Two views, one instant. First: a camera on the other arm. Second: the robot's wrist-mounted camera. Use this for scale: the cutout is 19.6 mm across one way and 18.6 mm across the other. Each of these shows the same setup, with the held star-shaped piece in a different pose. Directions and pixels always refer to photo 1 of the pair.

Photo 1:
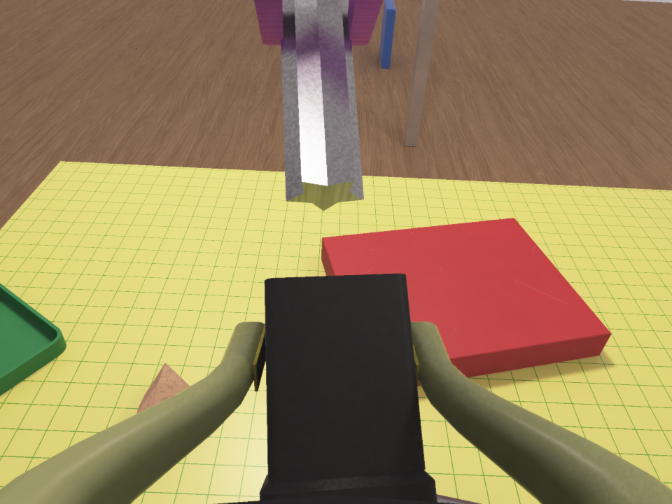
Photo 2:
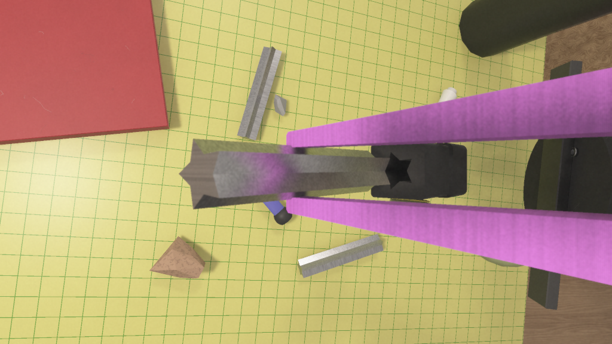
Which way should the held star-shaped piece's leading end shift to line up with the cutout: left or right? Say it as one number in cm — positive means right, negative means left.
0.00
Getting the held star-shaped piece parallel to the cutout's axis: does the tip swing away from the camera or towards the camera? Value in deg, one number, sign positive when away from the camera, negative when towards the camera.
0
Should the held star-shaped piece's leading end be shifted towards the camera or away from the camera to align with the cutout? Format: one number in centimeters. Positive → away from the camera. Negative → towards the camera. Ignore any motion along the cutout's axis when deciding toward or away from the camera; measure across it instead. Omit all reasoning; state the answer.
0.00
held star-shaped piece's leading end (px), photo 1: (326, 195)
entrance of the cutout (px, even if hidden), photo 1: (331, 292)

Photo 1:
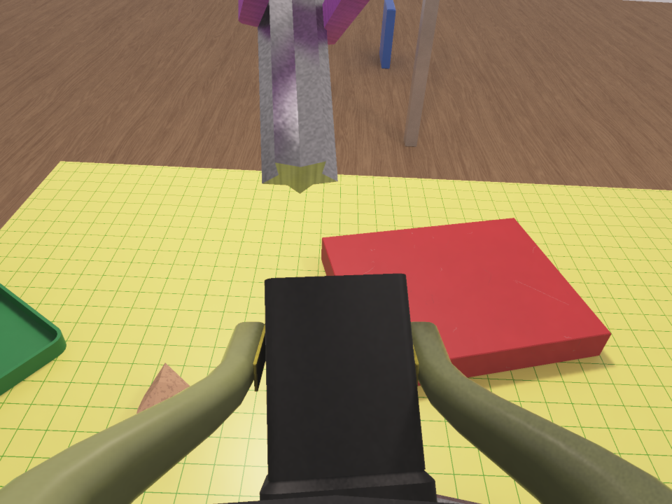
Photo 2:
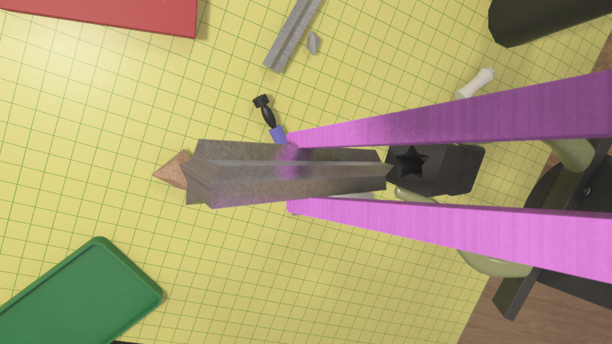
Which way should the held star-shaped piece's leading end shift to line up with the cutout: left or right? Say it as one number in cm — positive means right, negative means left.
0.60
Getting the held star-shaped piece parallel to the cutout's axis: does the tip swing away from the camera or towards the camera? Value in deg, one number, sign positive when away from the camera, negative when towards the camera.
0
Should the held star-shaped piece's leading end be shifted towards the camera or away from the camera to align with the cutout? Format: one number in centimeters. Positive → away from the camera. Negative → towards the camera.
-0.27
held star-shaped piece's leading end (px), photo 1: (300, 177)
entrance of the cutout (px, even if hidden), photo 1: (331, 292)

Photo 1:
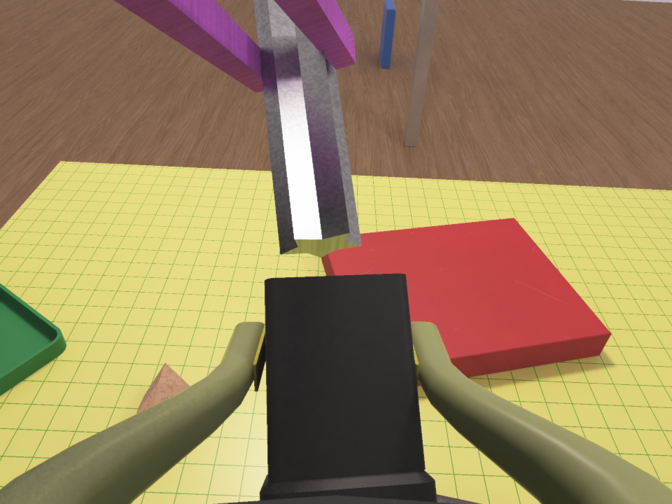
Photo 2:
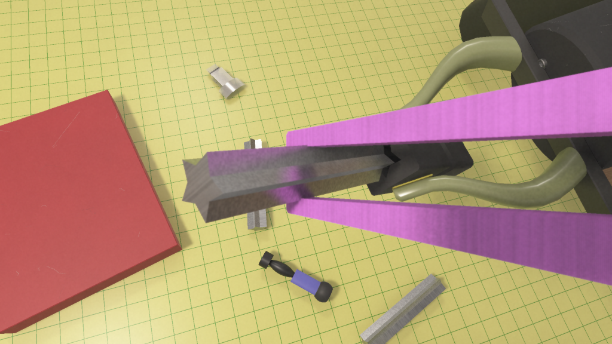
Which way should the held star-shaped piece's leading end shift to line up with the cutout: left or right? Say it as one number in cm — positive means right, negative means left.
0.17
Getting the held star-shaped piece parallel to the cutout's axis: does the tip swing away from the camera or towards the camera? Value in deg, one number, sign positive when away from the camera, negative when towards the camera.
-2
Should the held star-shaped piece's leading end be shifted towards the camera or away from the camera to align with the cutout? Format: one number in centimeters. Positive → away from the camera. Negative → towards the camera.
0.18
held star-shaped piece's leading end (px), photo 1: (321, 246)
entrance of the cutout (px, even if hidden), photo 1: (331, 292)

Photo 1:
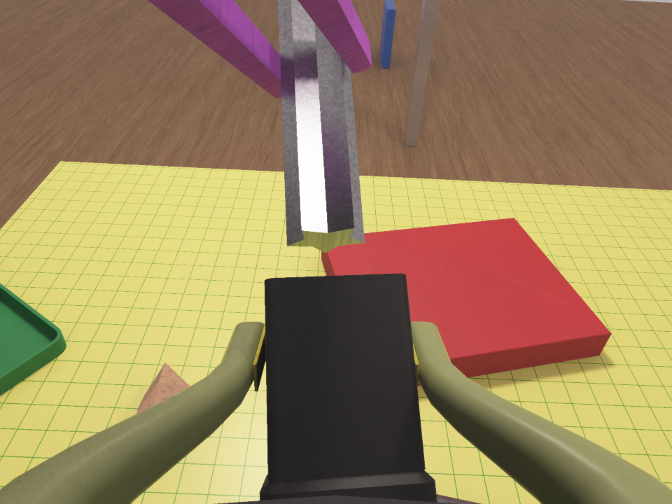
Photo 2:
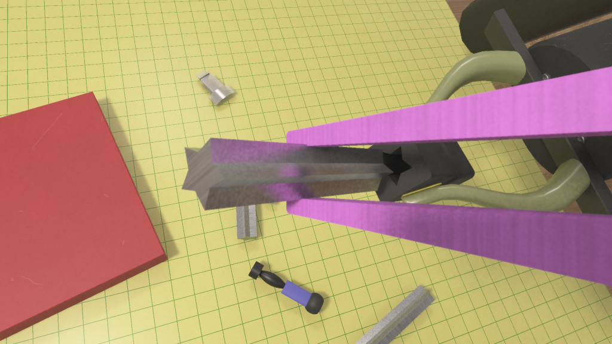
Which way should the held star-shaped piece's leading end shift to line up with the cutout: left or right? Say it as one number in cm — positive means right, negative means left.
0.05
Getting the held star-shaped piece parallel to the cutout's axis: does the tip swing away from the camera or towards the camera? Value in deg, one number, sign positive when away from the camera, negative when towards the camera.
0
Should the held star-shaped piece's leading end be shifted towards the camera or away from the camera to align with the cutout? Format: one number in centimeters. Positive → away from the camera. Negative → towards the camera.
-0.36
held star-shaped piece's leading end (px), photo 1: (326, 240)
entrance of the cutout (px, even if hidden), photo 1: (331, 292)
